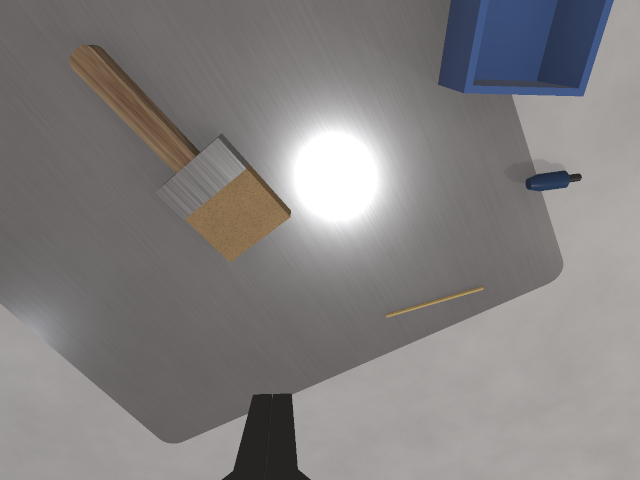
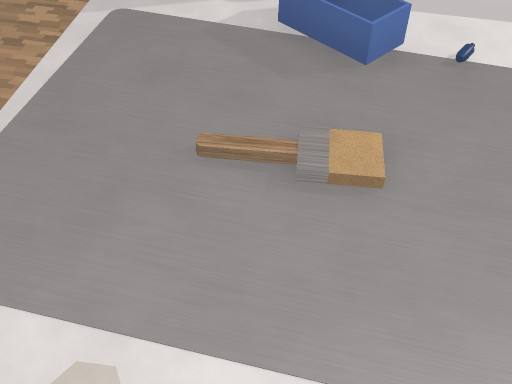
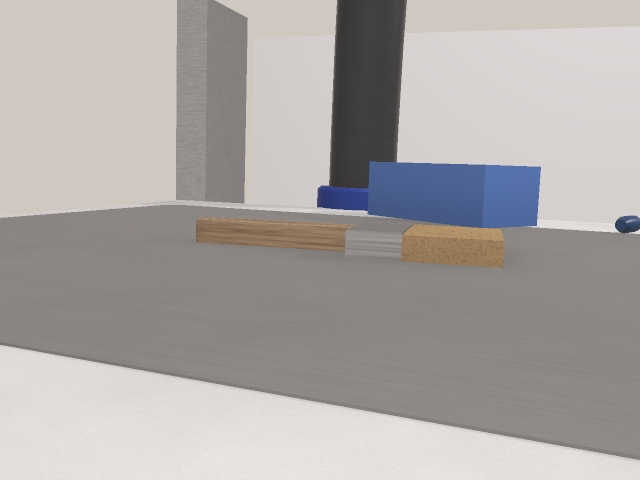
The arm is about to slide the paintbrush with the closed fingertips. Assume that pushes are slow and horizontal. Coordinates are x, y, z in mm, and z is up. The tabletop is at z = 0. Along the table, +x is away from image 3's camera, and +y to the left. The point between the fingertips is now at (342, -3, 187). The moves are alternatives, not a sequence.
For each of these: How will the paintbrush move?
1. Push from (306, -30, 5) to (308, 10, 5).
It slides along with almost no turn.
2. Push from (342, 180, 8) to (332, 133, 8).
It slides along with almost no turn.
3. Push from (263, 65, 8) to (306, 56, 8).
It slides along with almost no turn.
